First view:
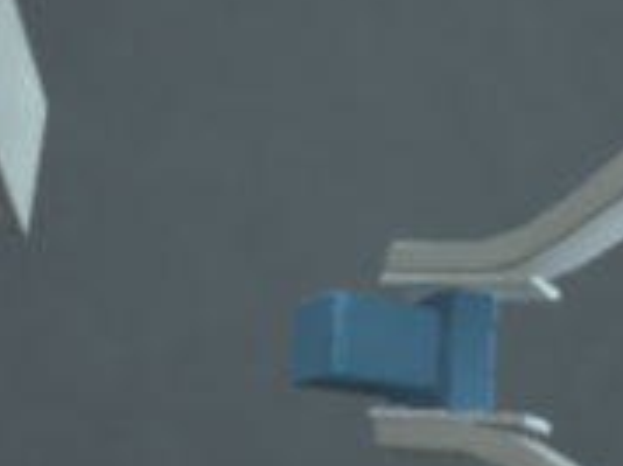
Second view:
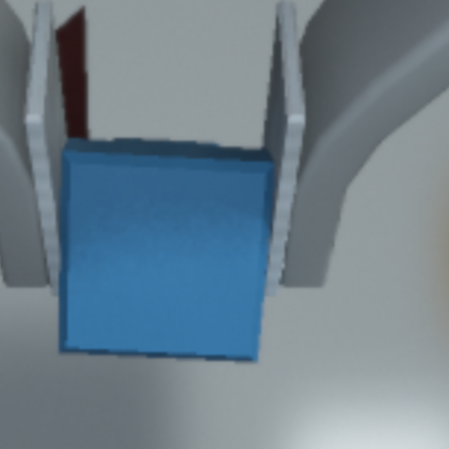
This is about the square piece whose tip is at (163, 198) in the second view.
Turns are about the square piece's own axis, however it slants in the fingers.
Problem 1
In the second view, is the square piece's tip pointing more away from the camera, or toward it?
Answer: away

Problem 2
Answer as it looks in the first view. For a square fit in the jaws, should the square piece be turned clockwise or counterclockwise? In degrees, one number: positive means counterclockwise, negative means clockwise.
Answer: -3
